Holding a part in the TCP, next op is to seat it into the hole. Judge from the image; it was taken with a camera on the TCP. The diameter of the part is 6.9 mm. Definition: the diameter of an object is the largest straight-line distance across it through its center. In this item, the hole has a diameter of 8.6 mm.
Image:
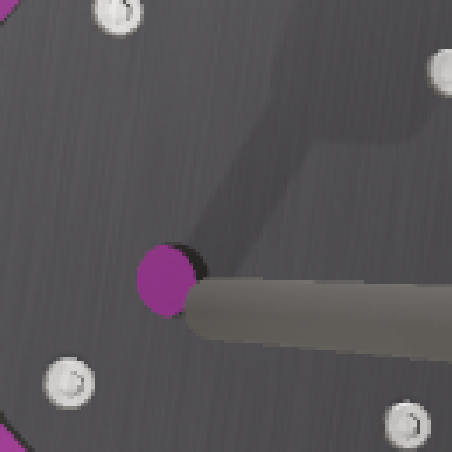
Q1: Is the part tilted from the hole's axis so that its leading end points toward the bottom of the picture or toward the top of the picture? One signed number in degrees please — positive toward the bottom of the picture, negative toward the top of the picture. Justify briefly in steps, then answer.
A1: Leading end at [212, 308]
50 mm back along its center line: [417, 321]
If it were straight, that would be at [355, 301]
The difference has a component of 19.5 px toward the bottom of the picture
At about 10.78 px/mm, that's 19.5 / 10.78 = 1.8 mm
Its tail end leans asin(1.8 / 50) = 2° that way, so its leading end points toward the top of the picture
=> -2

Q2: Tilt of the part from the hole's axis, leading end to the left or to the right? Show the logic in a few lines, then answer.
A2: Leading end at [212, 308]
50 mm back along its center line: [417, 321]
If it were straight, that would be at [355, 301]
The difference has a component of 62.8 px to the right
At about 10.18 px/mm, that's 62.8 / 10.18 = 6.2 mm
Its tail end leans asin(6.2 / 50) = 7° that way, so its leading end points to the left
=> left

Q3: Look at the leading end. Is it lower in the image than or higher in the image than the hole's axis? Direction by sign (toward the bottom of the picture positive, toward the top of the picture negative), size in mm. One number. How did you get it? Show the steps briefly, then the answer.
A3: Leading end at [212, 308], hole at [173, 280]
Gap along the axis ≈ 9.0 mm
Pushed straight in, it lands at [192, 309]
Its miss has a component of 29.1 px toward the bottom of the picture
Scale that way ≈ 8.68 px/mm
Offset = 29.1 / 8.68 = 3.4 mm
=> 3.4
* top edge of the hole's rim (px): [173, 242]
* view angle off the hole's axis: 14 deg
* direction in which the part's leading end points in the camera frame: [-0.48, -0.04, 0.87]
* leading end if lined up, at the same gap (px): [193, 278]
